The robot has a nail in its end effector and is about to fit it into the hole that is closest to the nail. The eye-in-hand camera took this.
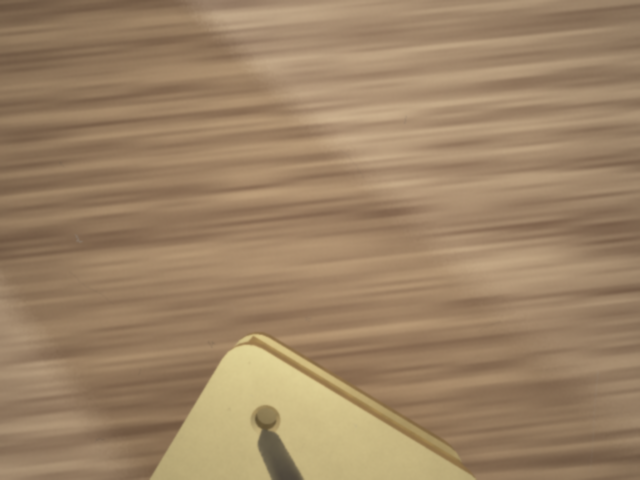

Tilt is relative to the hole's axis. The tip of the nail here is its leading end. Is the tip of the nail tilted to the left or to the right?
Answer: The tip is tilted to the left.
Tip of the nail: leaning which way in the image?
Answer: Left
